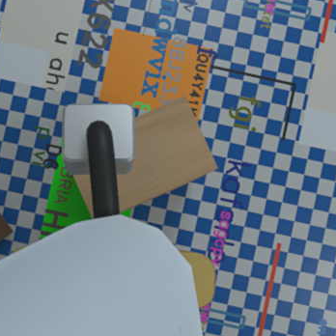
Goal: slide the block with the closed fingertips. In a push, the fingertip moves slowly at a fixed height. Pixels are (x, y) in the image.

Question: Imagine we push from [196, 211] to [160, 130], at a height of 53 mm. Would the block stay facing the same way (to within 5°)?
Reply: No
